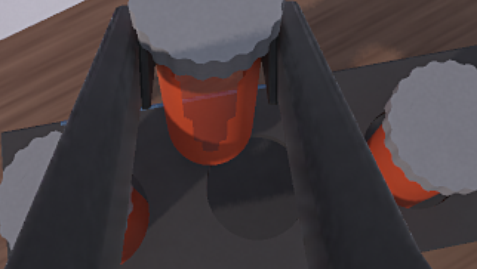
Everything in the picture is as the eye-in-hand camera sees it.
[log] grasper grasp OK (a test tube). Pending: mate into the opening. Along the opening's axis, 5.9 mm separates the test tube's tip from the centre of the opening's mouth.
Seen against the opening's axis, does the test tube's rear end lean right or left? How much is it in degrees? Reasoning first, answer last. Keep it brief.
Leading end at (210, 123)
50 mm back along its center line: (207, 33)
If it were straight, that would be at (198, 63)
The difference has a component of 8.9 px right
At about 6.21 px/mm, that's 8.9 / 6.21 = 1.4 mm
Its rear end leans asin(1.4 / 50) = 2° that way, so its leading end points left
Answer: right, 2 deg
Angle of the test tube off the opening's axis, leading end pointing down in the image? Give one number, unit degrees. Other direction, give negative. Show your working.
Leading end at (210, 123)
50 mm back along its center line: (207, 33)
If it were straight, that would be at (198, 63)
The difference has a component of 30.2 px up in the image
At about 6.04 px/mm, that's 30.2 / 6.04 = 5.0 mm
Its rear end leans asin(5.0 / 50) = 6° that way, so its leading end points down in the image
Answer: +6
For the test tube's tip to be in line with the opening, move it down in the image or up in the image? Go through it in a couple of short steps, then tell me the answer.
Leading end at (210, 123), opening at (256, 185)
Gap along the axis ≈ 5.9 mm
Pushed straight in, it lands at (211, 128)
Its miss has a component of 57.3 px up in the image
Scale that way ≈ 4.67 px/mm
Offset = 57.3 / 4.67 = 12.3 mm
Answer: down
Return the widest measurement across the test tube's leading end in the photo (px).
76 px
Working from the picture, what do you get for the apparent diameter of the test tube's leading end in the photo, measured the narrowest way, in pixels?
74 px
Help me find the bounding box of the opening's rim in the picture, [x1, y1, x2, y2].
[206, 133, 307, 240]
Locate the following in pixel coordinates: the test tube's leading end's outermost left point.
(172, 123)
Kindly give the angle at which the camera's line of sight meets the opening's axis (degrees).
7 deg
